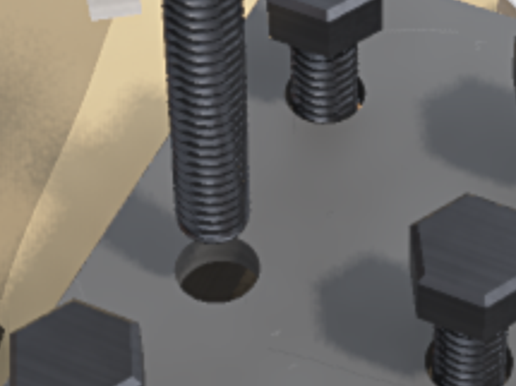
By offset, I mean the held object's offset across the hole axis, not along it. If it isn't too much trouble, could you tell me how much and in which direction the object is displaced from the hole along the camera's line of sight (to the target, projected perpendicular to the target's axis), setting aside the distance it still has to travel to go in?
1.2 mm toward the camera

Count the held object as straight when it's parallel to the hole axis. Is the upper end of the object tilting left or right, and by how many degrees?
Right, 2 degrees
